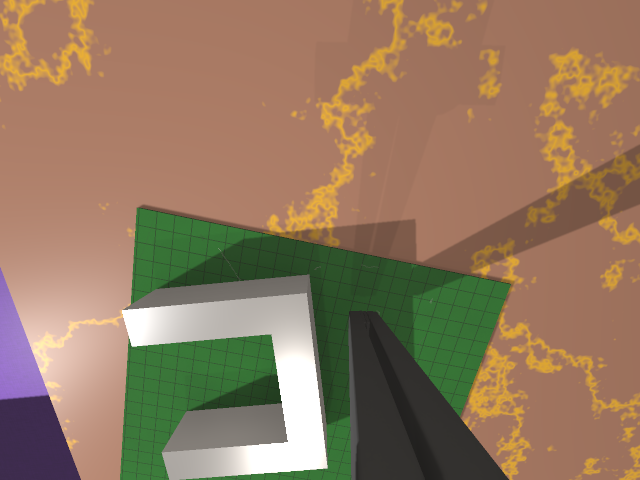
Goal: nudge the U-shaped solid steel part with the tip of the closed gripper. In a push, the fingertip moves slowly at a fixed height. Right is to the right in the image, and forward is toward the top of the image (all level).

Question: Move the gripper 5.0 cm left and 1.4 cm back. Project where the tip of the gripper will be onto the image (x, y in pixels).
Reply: (285, 338)

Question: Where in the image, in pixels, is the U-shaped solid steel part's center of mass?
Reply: (256, 375)

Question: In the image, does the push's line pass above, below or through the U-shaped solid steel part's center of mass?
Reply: Above it

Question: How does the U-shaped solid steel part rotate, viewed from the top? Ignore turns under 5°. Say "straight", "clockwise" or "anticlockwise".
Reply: anticlockwise
